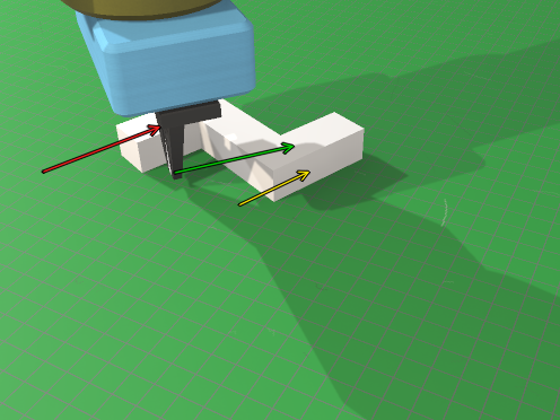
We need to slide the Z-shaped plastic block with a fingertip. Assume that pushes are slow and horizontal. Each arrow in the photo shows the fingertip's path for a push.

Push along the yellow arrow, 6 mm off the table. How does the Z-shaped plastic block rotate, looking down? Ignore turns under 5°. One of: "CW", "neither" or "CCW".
CCW
